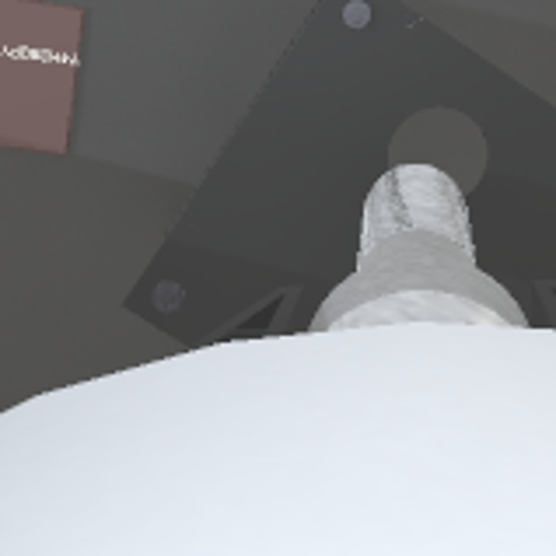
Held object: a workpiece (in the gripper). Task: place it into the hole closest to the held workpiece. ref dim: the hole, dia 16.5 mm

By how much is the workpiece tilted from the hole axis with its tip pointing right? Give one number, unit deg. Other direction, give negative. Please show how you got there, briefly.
Tip at [415, 211]
50 mm back along its center line: [417, 304]
If it were straight, that would be at [453, 294]
The difference has a component of 35.9 px left
At about 8.19 px/mm, that's 35.9 / 8.19 = 4.4 mm
Its tail end leans asin(4.4 / 50) = 5° that way, so its tip points right
Final answer: 5
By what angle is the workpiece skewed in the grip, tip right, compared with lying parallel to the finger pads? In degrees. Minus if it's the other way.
0
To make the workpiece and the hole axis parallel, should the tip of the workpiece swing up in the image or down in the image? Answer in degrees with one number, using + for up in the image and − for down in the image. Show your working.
Tip at [415, 211]
50 mm back along its center line: [417, 304]
If it were straight, that would be at [453, 294]
The difference has a component of 9.9 px down in the image
At about 7.97 px/mm, that's 9.9 / 7.97 = 1.2 mm
Its tail end leans asin(1.2 / 50) = 1° that way, so its tip points up in the image
Final answer: -1
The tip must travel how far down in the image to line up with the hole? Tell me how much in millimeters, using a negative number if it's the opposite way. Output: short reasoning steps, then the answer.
Tip at [415, 211], hole at [438, 158]
Gap along the axis ≈ 8.8 mm
Pushed straight in, it lands at [410, 200]
Its miss has a component of 42.0 px down in the image
Scale that way ≈ 6.09 px/mm
Offset = 42.0 / 6.09 = 6.9 mm
Final answer: -6.9
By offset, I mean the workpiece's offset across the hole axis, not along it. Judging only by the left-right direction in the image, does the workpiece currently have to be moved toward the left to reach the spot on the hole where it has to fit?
No
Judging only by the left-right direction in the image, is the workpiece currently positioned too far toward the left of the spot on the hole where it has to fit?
Yes
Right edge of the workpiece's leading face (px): [461, 211]
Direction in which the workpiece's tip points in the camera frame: [0.03, -0.21, 0.98]
